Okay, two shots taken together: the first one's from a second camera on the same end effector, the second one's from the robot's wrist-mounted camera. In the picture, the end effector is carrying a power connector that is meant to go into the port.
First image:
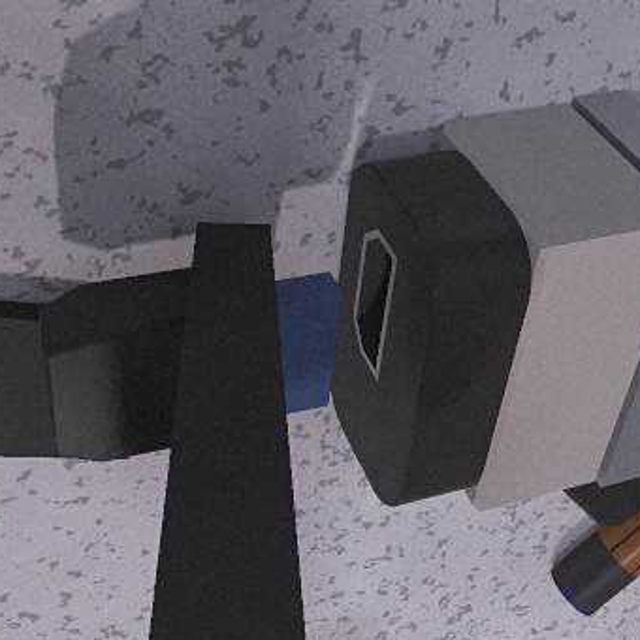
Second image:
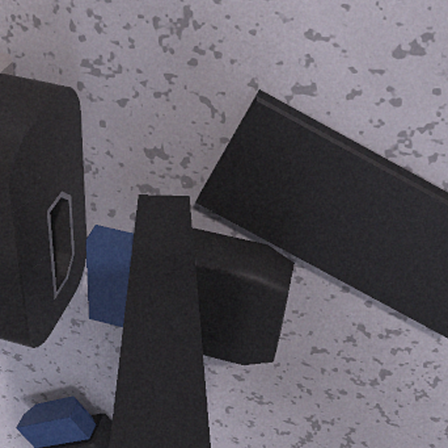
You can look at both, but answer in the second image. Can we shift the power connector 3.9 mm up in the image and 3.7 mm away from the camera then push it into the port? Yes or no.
Yes. It's already straight, so go ahead.

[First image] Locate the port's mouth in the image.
[372, 298]

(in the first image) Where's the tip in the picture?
[325, 332]

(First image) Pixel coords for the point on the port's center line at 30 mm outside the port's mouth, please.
[187, 334]

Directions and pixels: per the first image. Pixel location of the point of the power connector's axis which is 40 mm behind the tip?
[57, 381]

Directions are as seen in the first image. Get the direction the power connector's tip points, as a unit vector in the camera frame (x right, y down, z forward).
[0.95, -0.14, 0.29]

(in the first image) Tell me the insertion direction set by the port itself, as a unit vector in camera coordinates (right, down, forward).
[0.94, -0.16, 0.30]

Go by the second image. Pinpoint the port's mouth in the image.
[62, 241]

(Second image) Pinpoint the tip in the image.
[94, 267]

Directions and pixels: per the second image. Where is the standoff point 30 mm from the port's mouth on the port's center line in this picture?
[191, 272]

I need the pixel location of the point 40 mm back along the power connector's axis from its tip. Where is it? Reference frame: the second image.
[278, 312]

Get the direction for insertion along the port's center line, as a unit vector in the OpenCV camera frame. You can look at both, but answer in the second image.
[-0.96, -0.21, 0.18]

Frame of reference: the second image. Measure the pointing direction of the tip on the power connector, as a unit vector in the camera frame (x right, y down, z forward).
[-0.96, -0.21, 0.16]

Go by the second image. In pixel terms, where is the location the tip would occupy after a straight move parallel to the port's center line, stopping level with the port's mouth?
[51, 256]

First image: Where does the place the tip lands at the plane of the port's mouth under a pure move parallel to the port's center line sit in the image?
[386, 320]

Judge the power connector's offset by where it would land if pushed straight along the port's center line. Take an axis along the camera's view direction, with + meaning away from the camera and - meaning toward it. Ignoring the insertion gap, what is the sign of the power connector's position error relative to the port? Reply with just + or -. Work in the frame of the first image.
-

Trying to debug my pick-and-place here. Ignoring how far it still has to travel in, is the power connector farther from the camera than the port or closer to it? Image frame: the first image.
Closer
